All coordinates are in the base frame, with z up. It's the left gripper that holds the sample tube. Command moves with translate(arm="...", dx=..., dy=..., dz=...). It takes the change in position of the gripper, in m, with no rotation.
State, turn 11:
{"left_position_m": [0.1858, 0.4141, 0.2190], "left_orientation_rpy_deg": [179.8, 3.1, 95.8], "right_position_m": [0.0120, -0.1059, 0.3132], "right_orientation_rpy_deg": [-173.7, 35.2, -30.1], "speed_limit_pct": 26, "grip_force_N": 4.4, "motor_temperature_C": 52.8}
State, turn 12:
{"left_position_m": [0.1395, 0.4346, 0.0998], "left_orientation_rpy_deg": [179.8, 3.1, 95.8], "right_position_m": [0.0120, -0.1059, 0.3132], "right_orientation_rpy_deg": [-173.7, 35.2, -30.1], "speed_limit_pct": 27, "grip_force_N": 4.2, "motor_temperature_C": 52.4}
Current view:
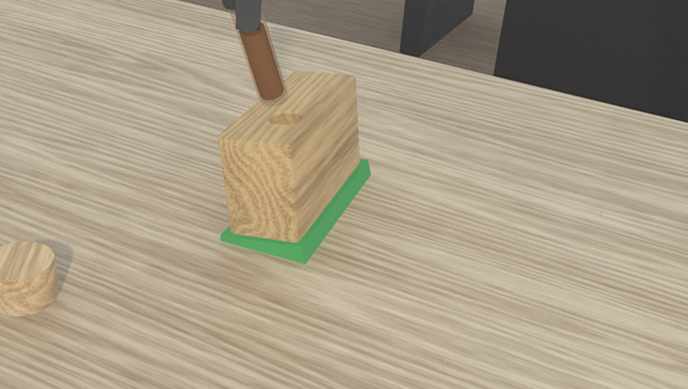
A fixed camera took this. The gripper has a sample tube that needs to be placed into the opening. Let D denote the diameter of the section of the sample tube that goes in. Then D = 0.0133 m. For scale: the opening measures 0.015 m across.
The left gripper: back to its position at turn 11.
translate(arm="left", dx=0.0463, dy=-0.0205, dz=0.1192)

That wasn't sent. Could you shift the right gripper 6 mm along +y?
translate(arm="right", dx=0.0000, dy=0.0060, dz=0.0000)
